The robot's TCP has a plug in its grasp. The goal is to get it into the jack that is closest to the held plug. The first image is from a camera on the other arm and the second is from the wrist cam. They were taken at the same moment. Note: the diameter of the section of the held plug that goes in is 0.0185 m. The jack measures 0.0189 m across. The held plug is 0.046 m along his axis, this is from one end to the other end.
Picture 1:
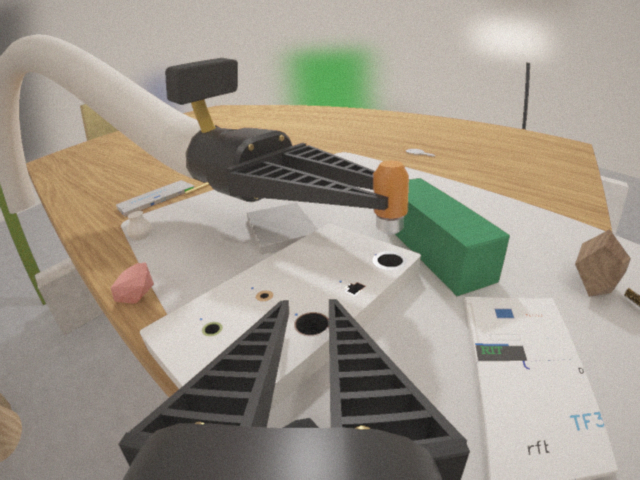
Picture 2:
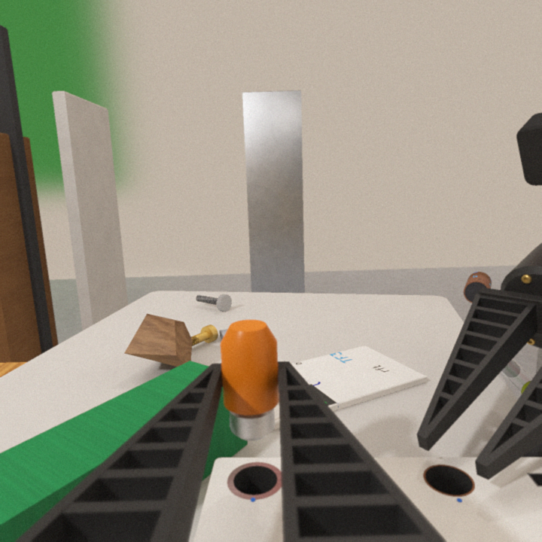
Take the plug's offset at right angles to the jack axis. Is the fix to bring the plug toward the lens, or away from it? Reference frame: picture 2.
Away from the lens, 1.5 mm.
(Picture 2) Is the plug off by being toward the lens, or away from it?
Toward the lens, 1.5 mm.
